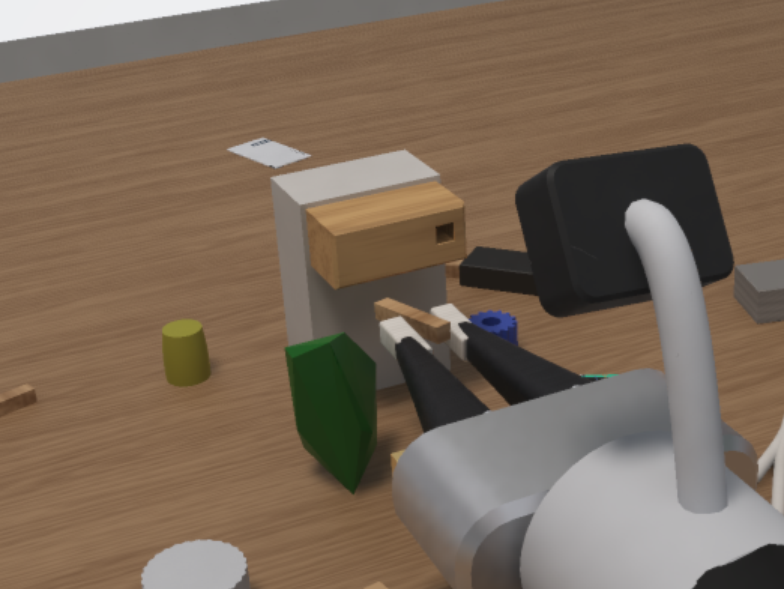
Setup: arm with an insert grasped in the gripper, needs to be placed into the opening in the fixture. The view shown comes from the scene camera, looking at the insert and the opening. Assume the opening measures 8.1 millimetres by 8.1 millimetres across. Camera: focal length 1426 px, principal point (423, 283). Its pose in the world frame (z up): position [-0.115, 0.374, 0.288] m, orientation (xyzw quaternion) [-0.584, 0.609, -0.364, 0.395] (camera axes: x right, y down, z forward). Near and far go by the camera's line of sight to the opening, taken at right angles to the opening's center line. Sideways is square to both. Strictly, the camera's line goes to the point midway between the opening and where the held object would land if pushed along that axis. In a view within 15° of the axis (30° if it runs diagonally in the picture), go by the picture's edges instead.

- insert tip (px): (381, 308)
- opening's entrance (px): (445, 233)
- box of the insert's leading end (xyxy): [374, 297, 389, 318]
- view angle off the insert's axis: 41.6°
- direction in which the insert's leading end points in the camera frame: [-0.64, -0.23, 0.73]
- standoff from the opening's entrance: 10 mm
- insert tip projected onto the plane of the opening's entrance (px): (372, 299)
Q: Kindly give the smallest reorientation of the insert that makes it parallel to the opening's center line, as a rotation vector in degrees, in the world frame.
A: [2, -3, -16]
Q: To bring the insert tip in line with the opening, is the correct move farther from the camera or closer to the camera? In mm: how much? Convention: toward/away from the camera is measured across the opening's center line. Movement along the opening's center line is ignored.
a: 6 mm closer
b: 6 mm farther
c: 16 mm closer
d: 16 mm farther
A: b
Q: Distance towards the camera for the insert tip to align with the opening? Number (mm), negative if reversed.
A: -6
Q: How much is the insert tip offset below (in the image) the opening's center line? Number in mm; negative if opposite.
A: +41
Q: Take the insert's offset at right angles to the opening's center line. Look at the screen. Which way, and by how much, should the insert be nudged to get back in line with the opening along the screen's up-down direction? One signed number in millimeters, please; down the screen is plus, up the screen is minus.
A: -41 mm
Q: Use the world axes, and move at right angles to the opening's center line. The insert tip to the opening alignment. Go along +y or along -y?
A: -y
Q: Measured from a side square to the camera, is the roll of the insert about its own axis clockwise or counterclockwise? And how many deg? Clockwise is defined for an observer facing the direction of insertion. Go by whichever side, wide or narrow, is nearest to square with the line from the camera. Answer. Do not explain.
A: 35.8° counterclockwise
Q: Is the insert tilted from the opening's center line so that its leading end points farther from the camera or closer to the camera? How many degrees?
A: 7.3° closer
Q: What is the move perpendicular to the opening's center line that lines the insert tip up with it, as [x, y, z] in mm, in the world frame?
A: [14.3, -32.0, 21.9]
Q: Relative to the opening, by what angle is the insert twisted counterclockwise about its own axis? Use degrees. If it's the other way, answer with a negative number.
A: +0.5
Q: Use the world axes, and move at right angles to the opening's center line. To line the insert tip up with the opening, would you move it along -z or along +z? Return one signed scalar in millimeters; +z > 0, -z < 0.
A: +22
